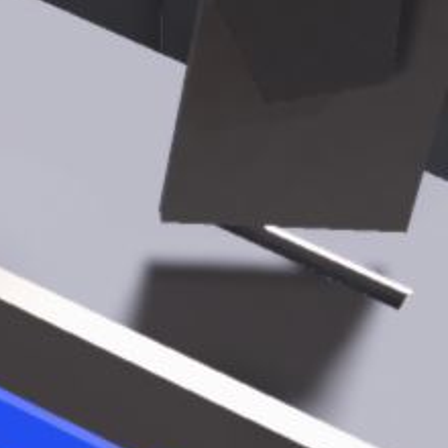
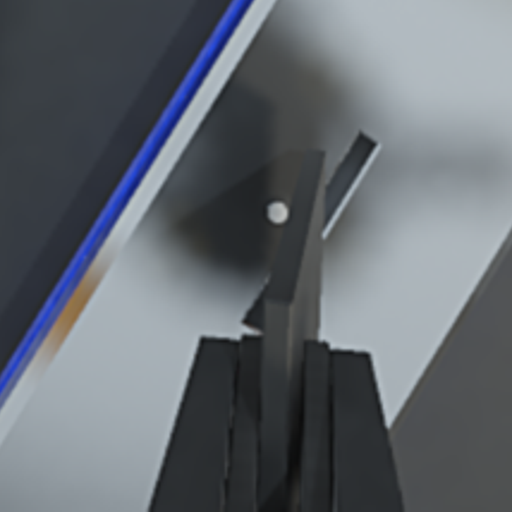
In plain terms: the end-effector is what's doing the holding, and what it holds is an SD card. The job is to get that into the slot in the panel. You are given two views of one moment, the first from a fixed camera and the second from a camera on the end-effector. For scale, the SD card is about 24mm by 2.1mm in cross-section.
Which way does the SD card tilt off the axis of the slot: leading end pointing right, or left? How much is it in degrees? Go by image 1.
3° right
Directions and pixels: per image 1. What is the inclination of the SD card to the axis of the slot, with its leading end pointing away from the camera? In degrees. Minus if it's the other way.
-7
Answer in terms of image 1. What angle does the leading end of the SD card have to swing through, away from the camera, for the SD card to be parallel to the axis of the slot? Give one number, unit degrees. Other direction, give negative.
7
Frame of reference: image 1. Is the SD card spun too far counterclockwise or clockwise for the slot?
Counterclockwise
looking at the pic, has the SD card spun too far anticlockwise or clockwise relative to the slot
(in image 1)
anticlockwise
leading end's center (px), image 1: [282, 221]
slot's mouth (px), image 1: [289, 247]
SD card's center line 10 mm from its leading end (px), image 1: [300, 144]
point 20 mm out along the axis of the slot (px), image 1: [332, 112]
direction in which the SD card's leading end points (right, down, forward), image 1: [-0.05, 0.73, 0.68]
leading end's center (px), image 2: [312, 264]
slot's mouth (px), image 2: [311, 233]
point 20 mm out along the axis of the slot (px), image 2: [322, 333]
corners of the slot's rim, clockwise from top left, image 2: [359, 132], [378, 144], [262, 334], [243, 321]
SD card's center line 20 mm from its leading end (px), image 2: [290, 375]
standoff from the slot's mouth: 3.9 mm
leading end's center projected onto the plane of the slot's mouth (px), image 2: [310, 247]
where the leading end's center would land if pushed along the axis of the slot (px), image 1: [274, 247]
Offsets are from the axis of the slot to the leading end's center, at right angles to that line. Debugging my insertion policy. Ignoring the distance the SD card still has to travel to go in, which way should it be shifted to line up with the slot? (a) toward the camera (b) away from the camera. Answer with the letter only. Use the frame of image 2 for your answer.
a
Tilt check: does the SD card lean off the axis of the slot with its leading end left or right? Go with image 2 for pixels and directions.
right
